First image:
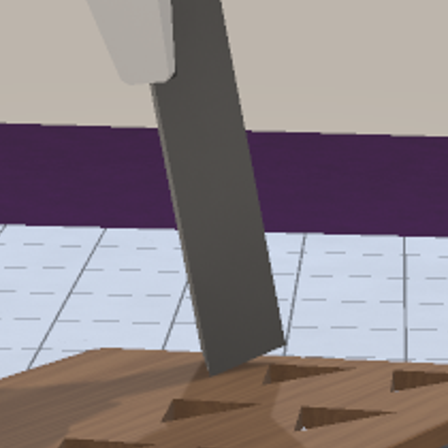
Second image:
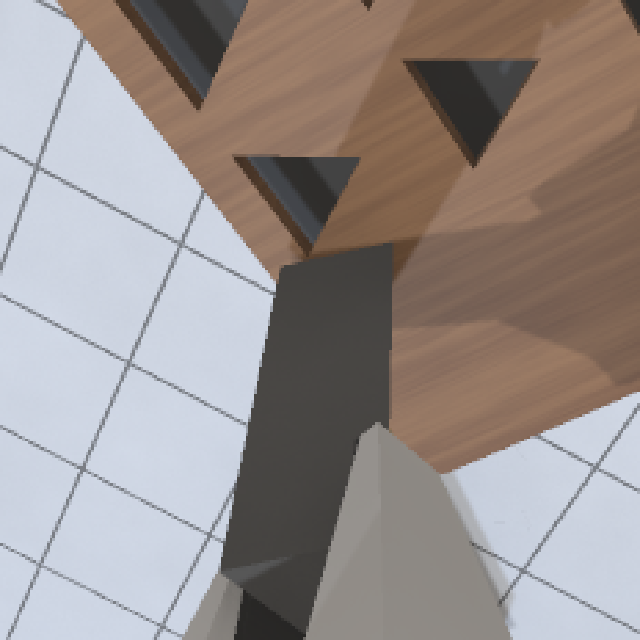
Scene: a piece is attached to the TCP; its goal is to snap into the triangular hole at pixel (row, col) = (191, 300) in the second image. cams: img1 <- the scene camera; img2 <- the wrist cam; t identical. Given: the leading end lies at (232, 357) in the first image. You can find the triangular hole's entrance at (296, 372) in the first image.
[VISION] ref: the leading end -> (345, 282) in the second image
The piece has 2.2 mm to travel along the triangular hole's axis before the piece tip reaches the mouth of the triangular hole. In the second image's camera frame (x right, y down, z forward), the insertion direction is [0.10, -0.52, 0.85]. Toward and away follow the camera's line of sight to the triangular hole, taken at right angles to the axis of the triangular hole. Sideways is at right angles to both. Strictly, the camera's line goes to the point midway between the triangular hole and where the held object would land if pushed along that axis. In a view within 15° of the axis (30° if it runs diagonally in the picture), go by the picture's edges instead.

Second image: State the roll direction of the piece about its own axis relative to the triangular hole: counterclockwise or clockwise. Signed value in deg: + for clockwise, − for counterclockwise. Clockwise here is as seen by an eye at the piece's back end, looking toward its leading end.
-11
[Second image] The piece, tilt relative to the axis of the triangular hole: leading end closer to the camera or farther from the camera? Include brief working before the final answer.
If it were straight, the piece would be seen about 33° from end-on
It's seen about 27° from end-on
Its back end leans 33 - 27 = 6° closer to the camera, so its leading end points farther from the camera
Answer: farther
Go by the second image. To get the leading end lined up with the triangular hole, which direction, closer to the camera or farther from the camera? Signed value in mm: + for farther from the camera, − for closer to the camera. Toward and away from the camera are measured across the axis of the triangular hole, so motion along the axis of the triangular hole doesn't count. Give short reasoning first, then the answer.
The second image: leading end at (345, 282), triangular hole at (300, 191)
The first image: leading end at (232, 357), triangular hole at (296, 372)
Let g be the gap along the axis, d the offset away from the second image's camera, and s the offset to the right in the second image
s ≈ 15.8 mm
In the second image it looks 12.5 mm out along the axis: 0.5 g + 0.87 d - 0.06 s = 12.5
In the first image it looks 4.9 mm out along the axis: 0.98 g + 0.19 d = 4.9
Solving: g = 2.3 mm, d = 14.2 mm
Answer: -14.2
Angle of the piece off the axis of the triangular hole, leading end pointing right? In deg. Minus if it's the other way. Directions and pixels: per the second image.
-7
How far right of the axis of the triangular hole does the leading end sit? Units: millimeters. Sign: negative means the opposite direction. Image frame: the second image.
15.8
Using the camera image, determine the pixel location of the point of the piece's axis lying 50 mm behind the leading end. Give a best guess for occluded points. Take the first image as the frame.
(195, 166)
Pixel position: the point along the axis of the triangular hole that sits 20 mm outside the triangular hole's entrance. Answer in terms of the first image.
(291, 291)
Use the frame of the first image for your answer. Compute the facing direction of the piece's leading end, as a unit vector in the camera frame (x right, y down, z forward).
[0.17, 0.98, 0.13]
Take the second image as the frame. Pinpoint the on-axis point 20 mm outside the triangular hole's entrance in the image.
(275, 238)
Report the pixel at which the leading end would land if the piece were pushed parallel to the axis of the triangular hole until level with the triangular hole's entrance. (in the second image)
(347, 277)
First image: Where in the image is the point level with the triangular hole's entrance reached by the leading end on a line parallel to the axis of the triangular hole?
(233, 366)
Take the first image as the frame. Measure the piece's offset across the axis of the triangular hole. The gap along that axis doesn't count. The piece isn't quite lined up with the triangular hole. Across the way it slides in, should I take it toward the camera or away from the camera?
toward
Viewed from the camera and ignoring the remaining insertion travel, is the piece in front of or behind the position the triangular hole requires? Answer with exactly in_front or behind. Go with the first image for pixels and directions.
behind
